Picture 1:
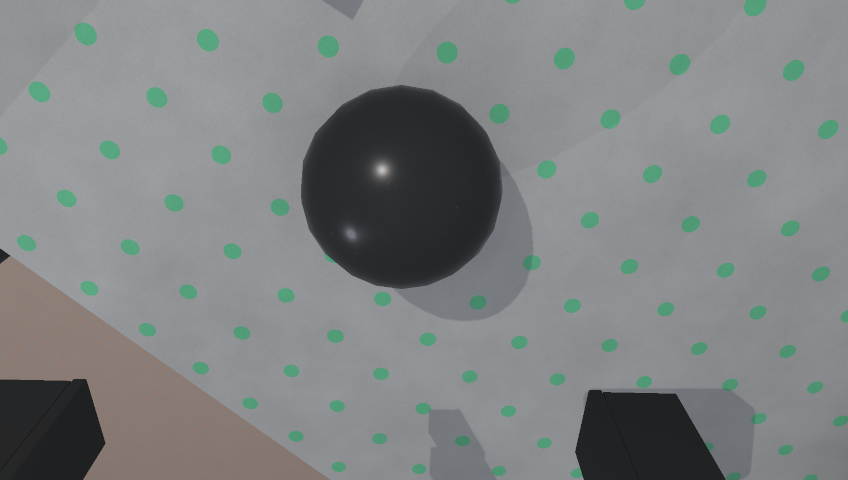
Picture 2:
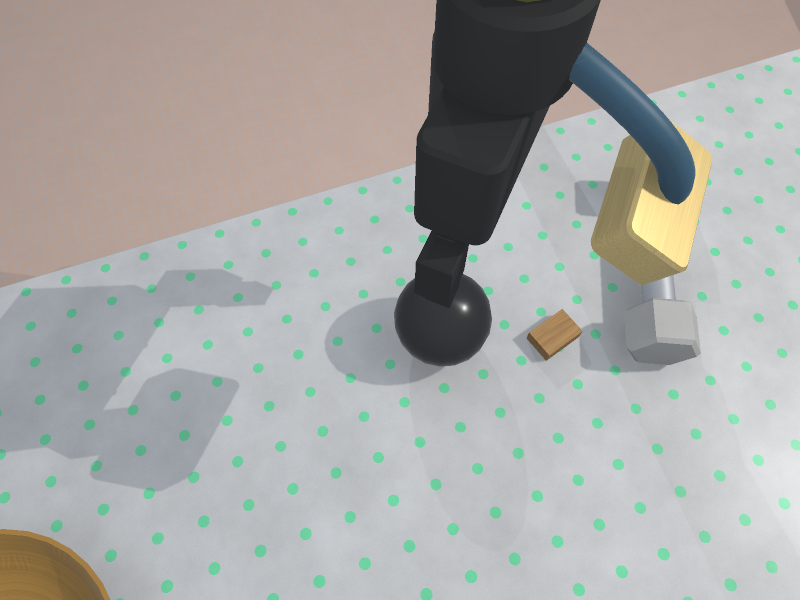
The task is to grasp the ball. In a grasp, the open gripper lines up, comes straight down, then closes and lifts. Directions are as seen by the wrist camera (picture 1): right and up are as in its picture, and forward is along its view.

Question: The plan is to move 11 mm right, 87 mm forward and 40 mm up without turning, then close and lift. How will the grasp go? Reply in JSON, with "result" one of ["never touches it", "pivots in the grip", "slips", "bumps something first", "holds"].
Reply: {"result": "slips"}

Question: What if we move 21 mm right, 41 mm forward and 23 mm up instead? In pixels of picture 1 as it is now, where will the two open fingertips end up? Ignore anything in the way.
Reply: (286, 260) and (622, 270)

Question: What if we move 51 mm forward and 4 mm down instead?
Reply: (212, 368) and (526, 375)

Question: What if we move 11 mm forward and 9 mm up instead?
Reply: (132, 344) and (565, 354)

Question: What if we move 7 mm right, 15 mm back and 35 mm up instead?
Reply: (87, 193) and (656, 210)
